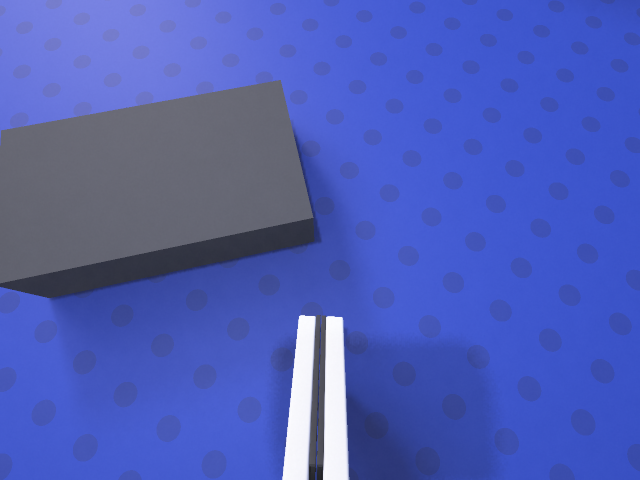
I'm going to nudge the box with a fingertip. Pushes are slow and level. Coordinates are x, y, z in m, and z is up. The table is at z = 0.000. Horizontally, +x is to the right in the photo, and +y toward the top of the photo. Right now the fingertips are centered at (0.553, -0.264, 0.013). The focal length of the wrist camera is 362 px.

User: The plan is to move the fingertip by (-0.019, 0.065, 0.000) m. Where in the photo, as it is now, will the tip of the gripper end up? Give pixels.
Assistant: (263, 143)

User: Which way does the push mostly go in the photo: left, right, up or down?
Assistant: up

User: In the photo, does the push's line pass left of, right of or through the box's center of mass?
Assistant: Right of it

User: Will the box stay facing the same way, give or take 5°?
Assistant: No
